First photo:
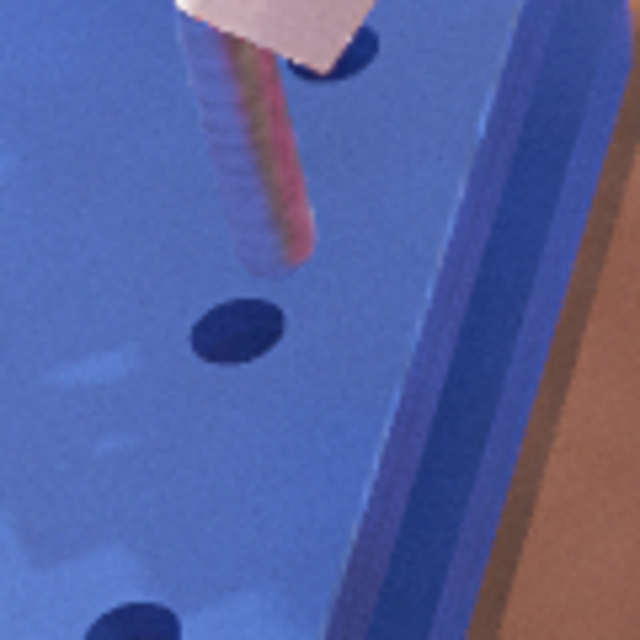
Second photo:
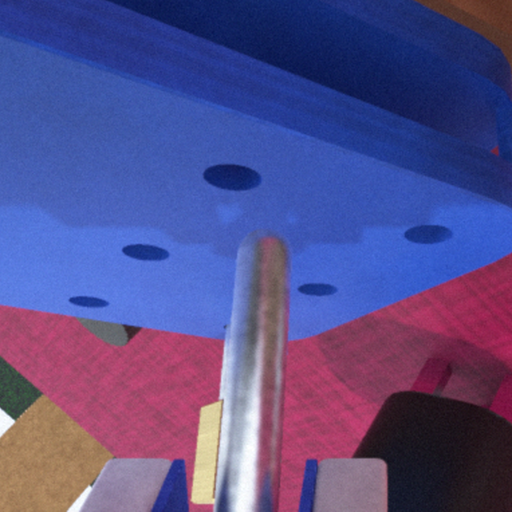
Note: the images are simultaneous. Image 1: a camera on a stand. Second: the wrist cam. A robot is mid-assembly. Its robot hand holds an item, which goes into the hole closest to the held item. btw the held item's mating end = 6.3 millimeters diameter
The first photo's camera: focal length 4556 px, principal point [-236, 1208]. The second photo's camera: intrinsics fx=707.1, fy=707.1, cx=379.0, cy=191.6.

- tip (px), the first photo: [281, 267]
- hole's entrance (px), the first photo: [237, 331]
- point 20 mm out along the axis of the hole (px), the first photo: [185, 125]
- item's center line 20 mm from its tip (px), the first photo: [230, 52]
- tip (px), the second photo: [267, 230]
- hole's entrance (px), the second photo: [232, 177]
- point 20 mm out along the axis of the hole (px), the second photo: [217, 332]
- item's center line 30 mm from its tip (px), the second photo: [246, 509]
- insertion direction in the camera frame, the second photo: [0.00, -0.90, 0.44]
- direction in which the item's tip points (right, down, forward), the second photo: [0.00, -0.90, 0.44]
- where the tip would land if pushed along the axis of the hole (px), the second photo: [271, 166]
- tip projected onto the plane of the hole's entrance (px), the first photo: [302, 355]
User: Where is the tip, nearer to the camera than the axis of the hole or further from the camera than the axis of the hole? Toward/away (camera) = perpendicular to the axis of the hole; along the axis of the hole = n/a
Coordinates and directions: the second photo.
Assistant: nearer
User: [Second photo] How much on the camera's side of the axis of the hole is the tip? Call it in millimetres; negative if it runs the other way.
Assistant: 4
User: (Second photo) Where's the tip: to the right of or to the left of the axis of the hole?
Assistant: right
